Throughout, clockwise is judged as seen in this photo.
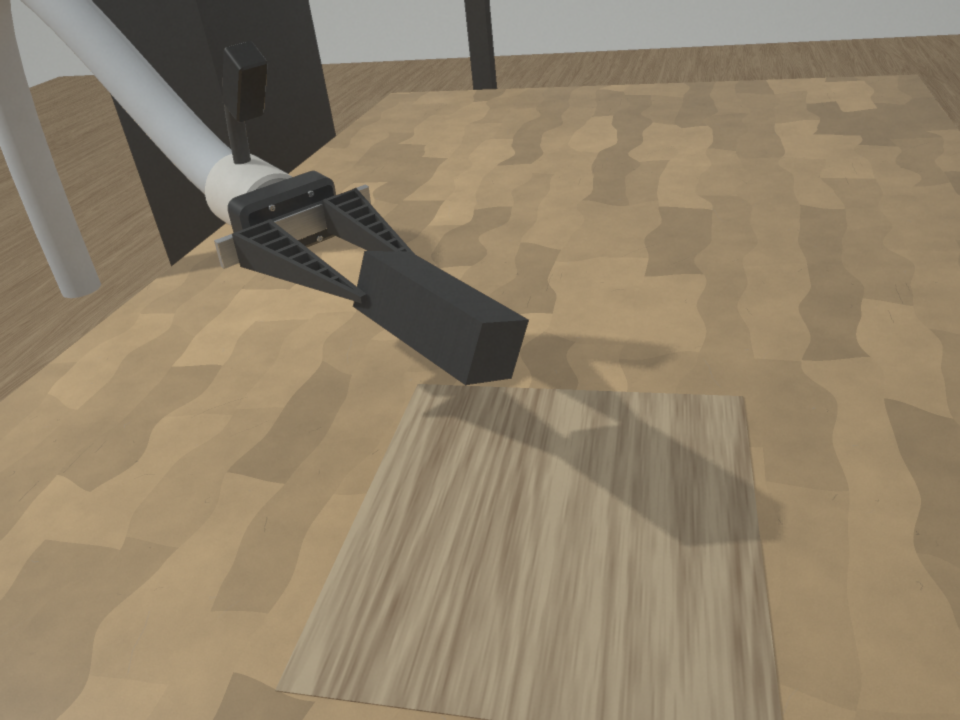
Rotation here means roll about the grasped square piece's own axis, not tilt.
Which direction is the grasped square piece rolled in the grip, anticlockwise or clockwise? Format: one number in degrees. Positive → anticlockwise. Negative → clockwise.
-23
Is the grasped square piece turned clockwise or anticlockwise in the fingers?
Clockwise
